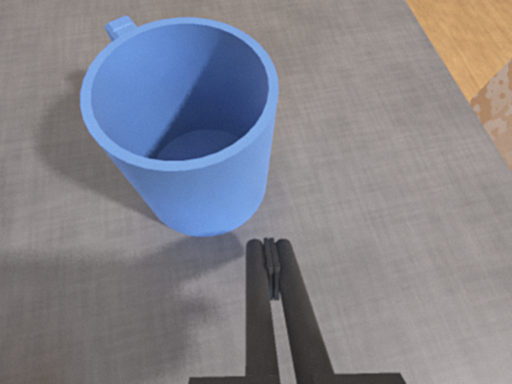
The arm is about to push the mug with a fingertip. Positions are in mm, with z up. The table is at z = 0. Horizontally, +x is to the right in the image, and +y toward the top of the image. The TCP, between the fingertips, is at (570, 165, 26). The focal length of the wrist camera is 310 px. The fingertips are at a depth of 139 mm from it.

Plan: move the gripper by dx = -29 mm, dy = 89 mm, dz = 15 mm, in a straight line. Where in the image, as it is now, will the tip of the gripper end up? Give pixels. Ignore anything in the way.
(212, 73)

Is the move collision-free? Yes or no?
No

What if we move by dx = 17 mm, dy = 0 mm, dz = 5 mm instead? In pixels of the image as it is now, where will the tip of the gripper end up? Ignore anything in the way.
(307, 248)

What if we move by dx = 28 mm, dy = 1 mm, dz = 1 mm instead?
(330, 248)

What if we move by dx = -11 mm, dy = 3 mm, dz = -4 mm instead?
(243, 246)
